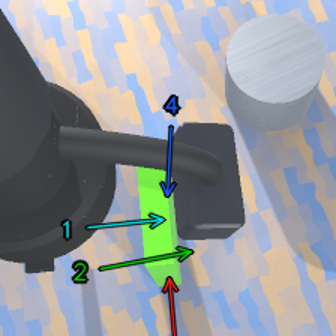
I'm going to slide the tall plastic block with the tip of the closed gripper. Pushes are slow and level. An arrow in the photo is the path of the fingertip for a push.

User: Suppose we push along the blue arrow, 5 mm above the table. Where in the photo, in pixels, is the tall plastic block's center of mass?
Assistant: [160, 223]

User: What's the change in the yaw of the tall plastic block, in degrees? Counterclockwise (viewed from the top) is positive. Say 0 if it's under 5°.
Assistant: 0
